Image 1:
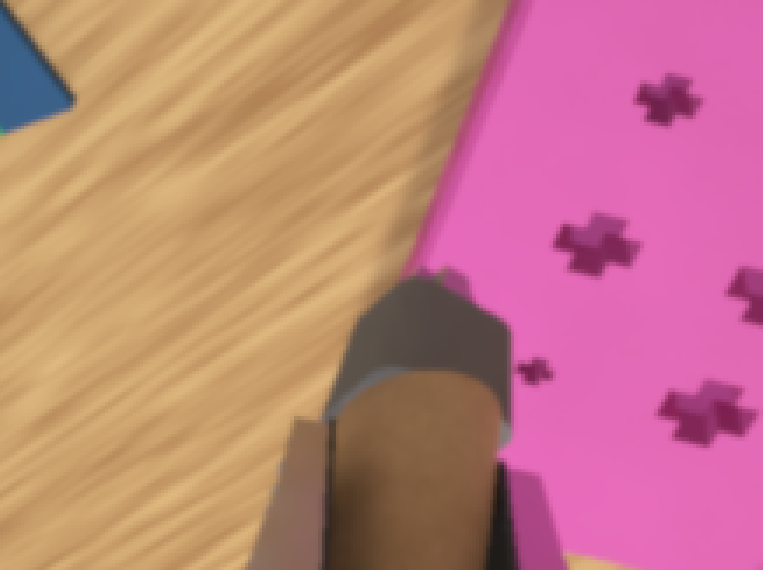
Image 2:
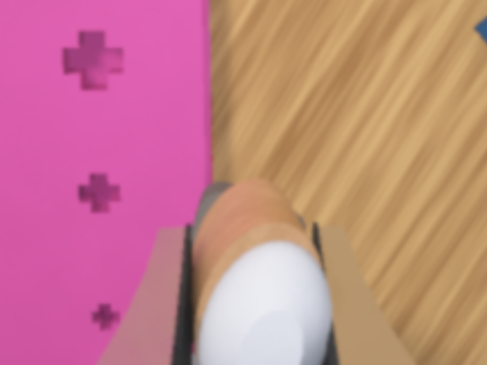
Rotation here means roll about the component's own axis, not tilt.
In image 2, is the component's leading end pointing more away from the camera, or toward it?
Away
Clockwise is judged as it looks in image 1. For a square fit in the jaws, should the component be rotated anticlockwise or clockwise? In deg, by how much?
17 degrees anticlockwise
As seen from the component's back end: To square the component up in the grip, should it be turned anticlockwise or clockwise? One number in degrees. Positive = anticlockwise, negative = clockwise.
17
